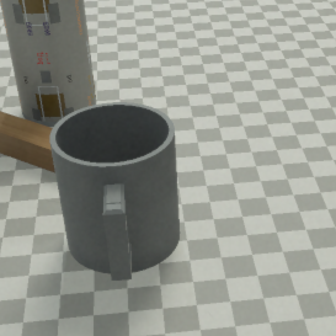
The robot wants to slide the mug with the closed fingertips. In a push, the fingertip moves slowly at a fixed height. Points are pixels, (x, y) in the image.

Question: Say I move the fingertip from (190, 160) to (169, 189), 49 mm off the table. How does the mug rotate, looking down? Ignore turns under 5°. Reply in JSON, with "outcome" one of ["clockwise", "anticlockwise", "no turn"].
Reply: {"outcome": "clockwise"}
